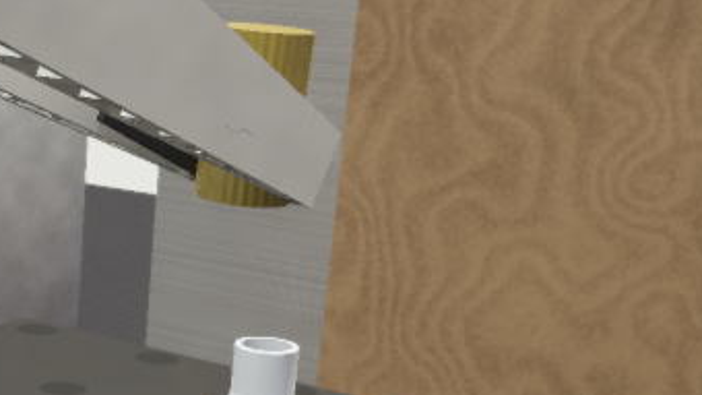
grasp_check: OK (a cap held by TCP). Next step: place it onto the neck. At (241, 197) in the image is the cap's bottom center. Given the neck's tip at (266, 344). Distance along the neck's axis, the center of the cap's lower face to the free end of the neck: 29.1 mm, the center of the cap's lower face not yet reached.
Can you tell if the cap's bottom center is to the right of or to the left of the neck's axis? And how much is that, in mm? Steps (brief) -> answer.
Bottom at (241, 197), neck at (266, 344)
Gap along the axis ≈ 29.1 mm
Pushed straight on, it lands at (227, 351)
Its miss has a component of 38.1 px to the left
Scale that way ≈ 5.34 px/mm
Offset = 38.1 / 5.34 = 7.1 mm
=> left, 7.1 mm
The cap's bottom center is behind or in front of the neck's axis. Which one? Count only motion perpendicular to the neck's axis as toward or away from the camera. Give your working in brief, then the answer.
Bottom at (241, 197), neck at (266, 344)
Gap along the axis ≈ 29.1 mm
Pushed straight on, it lands at (227, 351)
Its miss has a component of 10.0 px toward the viewer
Scale that way ≈ 1.32 px/mm
Offset = 10.0 / 1.32 = 7.6 mm
=> in front
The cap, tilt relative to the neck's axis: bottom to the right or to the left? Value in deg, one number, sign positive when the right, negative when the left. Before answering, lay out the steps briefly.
Bottom at (241, 197)
30 mm back along its center line: (265, 29)
If it were straight, that would be at (256, 28)
The difference has a component of 8.5 px to the right
At about 5.76 px/mm, that's 8.5 / 5.76 = 1.5 mm
Its top leans asin(1.5 / 30) = 3° that way, so its bottom points to the left
=> -3
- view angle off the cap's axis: 79 degrees
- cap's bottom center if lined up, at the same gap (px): (281, 193)
